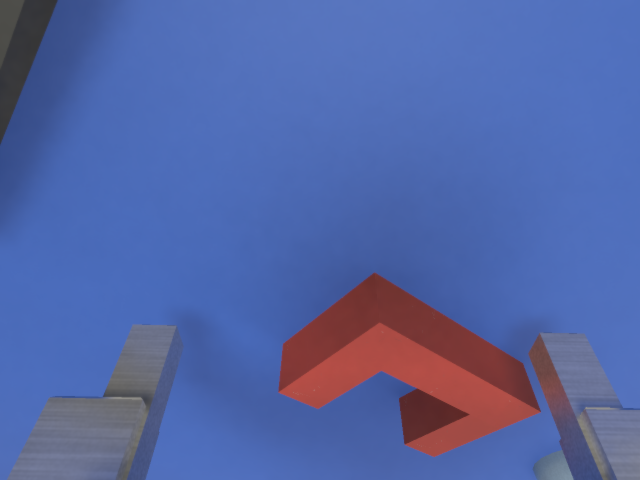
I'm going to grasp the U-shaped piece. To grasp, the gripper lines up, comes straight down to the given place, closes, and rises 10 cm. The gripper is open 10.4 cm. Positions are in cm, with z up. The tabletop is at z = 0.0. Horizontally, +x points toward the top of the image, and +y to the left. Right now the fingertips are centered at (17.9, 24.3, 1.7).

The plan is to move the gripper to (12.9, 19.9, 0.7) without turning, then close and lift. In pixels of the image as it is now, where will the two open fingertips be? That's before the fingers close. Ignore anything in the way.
(327, 396) and (598, 402)

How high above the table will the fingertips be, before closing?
0.7 cm

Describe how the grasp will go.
It's held firmly, and lifts cleanly.

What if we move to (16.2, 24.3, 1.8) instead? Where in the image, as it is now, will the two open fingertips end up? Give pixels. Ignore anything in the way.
(191, 371) and (516, 378)
